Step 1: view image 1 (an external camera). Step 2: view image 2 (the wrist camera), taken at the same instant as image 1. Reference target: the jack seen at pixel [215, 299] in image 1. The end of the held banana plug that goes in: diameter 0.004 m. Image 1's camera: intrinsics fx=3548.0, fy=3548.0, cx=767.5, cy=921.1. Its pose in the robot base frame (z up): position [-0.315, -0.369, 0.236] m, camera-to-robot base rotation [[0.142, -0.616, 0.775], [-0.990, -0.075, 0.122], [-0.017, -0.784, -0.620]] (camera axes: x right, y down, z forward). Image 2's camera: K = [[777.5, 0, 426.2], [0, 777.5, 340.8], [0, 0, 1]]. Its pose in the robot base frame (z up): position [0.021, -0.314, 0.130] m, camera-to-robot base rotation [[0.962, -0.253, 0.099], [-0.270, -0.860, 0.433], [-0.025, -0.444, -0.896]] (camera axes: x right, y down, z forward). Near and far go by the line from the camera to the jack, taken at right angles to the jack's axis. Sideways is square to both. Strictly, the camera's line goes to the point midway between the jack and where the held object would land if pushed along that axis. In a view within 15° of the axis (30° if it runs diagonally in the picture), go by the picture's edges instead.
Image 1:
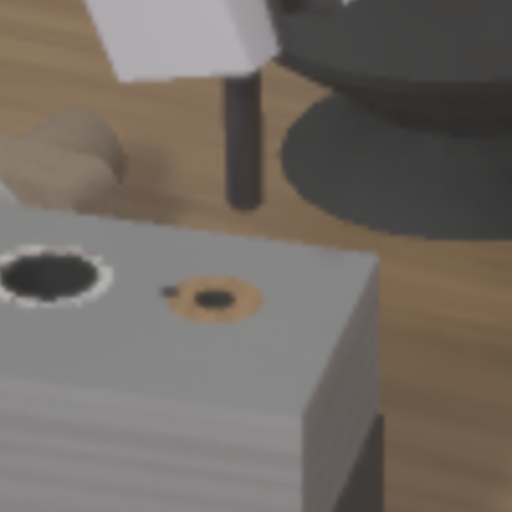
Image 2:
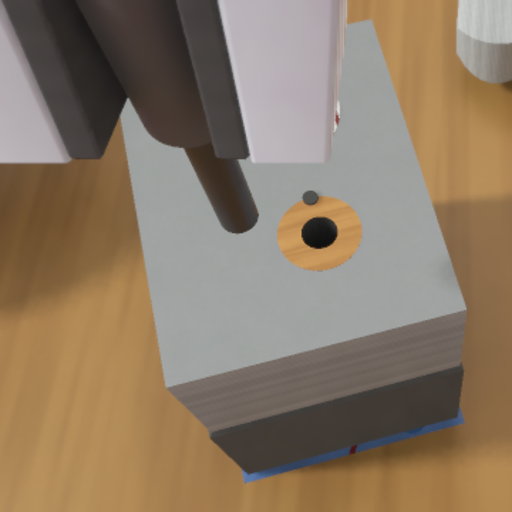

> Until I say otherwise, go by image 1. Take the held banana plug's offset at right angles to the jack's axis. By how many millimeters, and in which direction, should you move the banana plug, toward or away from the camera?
9 mm away from the camera
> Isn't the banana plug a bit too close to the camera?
Yes
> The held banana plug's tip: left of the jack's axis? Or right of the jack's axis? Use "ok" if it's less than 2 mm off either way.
right
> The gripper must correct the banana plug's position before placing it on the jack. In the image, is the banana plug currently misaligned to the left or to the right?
To the right
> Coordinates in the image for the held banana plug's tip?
(244, 205)
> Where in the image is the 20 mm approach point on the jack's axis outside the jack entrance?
(210, 133)
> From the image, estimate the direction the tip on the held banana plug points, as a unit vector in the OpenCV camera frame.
[-0.07, 0.77, 0.63]
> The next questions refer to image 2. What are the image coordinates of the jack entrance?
(319, 232)
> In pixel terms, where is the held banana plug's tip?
(240, 219)
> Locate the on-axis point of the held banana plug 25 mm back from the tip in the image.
(163, 43)
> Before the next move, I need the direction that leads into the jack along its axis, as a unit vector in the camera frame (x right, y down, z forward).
[0.00, 0.36, 0.93]
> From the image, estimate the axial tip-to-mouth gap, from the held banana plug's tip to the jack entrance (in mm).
16 mm
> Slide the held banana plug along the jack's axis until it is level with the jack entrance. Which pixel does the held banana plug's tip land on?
(269, 286)
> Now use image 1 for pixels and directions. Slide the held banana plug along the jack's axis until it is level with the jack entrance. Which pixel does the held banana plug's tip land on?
(247, 339)
